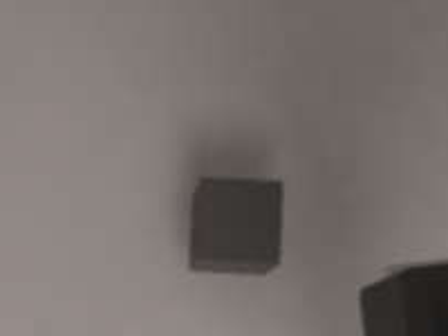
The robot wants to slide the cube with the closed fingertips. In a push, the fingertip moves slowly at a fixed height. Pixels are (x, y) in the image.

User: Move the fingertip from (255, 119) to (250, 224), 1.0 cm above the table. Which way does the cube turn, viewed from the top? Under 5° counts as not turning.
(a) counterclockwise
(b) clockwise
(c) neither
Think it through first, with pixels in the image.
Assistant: In the image, it goes mostly down.
The center of mass is at (234, 228).
The push's line passes right of the center of mass.
Pushing down, right of the center of mass, turns it clockwise.
Answer: b
